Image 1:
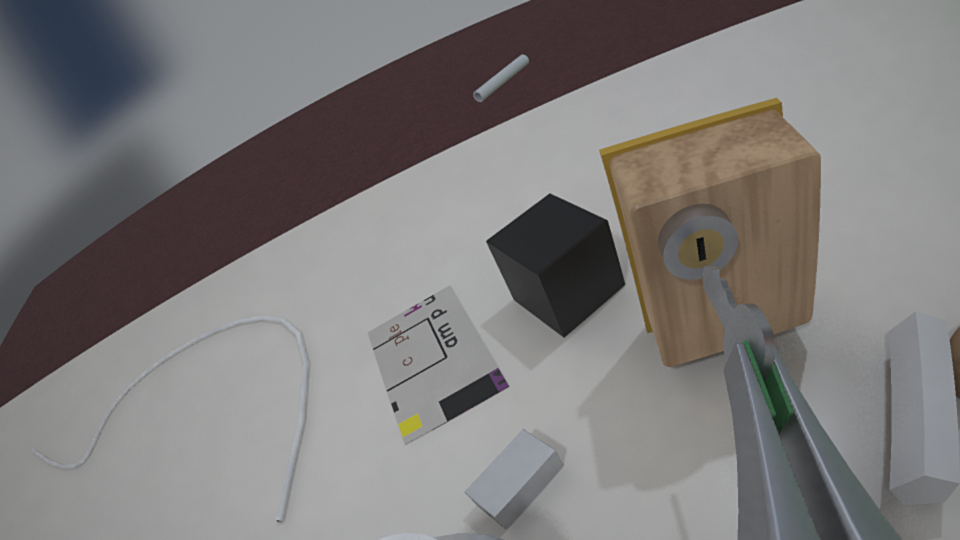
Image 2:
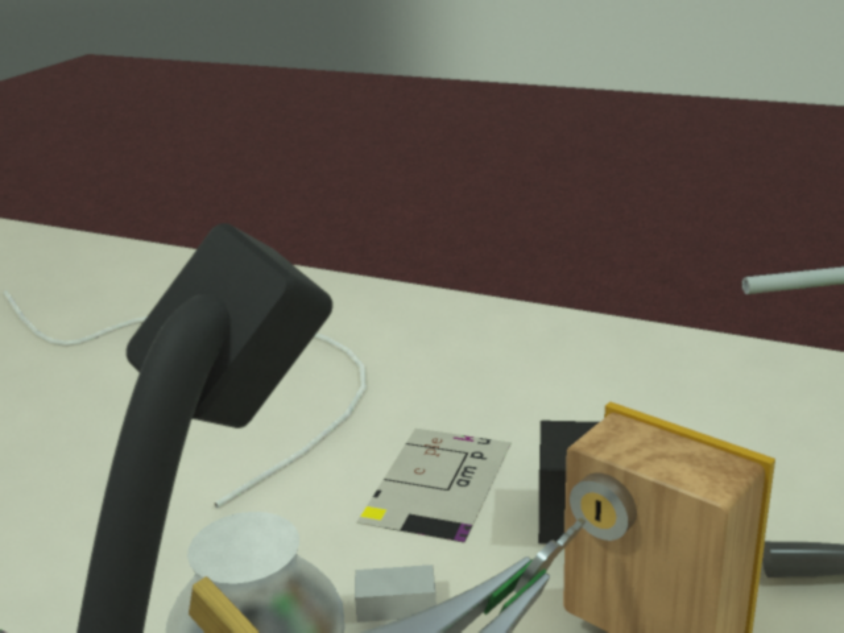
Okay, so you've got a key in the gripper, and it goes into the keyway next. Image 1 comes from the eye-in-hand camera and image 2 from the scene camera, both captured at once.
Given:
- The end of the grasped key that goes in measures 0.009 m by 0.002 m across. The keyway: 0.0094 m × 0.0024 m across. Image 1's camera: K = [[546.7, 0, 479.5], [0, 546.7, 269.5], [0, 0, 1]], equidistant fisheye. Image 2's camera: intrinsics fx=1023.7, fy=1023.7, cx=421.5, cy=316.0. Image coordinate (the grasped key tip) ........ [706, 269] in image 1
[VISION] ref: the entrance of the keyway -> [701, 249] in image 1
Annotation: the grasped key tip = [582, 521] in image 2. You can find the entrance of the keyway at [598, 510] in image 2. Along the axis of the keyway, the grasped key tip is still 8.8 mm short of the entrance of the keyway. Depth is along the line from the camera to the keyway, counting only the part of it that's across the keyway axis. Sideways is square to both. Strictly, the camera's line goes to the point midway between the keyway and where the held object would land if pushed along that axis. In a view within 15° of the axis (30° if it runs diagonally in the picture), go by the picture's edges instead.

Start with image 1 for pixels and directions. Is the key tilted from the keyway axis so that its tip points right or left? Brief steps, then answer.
Tip at [706, 269]
30 mm back along its center line: [747, 344]
If it were straight, that would be at [742, 346]
The difference has a component of 4.9 px right
At about 3.89 px/mm, that's 4.9 / 3.89 = 1.3 mm
Its rear end leans asin(1.3 / 30) = 2° that way, so its tip points left
=> left
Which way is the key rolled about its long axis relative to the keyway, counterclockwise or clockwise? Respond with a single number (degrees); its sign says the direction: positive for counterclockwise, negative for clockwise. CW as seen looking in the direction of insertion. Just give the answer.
-21
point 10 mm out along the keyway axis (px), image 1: [712, 270]
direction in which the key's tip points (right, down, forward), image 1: [-0.06, -0.63, 0.77]
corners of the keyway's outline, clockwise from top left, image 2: [595, 499], [601, 501], [600, 522], [595, 520]
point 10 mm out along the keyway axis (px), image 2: [583, 524]
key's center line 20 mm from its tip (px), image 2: [553, 551]
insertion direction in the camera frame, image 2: [0.64, -0.37, 0.68]
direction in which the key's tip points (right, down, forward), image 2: [0.60, -0.38, 0.70]
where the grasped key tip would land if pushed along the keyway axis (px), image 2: [595, 509]
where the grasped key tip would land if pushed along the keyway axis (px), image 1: [697, 250]
